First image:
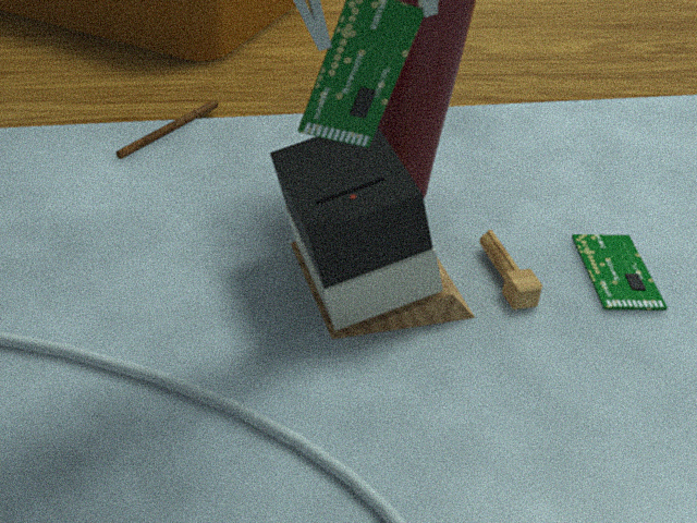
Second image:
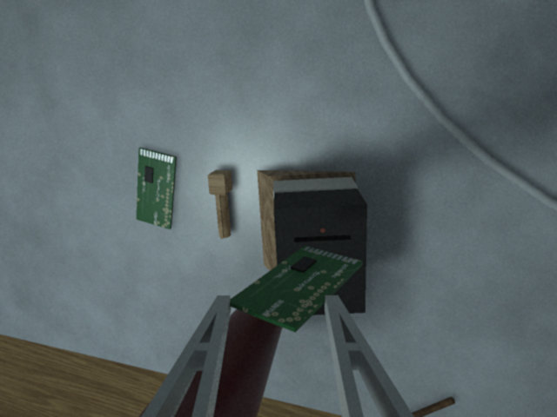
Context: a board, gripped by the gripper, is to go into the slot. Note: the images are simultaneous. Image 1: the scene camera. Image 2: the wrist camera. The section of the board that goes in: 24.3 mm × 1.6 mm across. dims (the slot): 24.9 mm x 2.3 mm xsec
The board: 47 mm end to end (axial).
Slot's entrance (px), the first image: (349, 191)
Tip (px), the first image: (333, 139)
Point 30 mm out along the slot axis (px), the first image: (330, 116)
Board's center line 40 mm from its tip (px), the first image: (379, 22)
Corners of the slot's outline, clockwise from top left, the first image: (313, 201), (383, 177), (385, 180), (315, 205)
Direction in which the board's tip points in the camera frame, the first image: [-0.35, 0.80, 0.49]
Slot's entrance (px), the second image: (322, 238)
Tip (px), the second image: (332, 254)
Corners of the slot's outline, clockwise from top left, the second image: (294, 237), (351, 234), (351, 239), (294, 242)
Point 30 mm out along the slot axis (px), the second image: (331, 270)
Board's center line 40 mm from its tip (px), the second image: (273, 304)
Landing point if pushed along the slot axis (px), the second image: (326, 231)
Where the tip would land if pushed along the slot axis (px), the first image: (348, 198)

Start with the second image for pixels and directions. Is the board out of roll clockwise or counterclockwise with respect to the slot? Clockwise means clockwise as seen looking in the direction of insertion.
Clockwise

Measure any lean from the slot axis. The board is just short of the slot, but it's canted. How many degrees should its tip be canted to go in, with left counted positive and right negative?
+32°

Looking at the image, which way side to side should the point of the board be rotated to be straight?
Left

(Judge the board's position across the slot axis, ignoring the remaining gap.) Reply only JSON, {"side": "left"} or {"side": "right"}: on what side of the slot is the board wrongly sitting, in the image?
{"side": "right"}

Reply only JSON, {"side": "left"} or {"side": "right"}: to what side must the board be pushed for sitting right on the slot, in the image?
{"side": "left"}

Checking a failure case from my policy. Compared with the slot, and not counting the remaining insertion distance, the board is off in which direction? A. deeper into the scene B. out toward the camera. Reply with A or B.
B

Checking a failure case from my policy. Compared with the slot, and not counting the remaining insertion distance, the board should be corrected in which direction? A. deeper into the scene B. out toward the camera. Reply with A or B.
A

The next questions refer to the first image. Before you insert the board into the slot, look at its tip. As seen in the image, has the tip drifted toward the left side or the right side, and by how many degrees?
The left side, 33 degrees
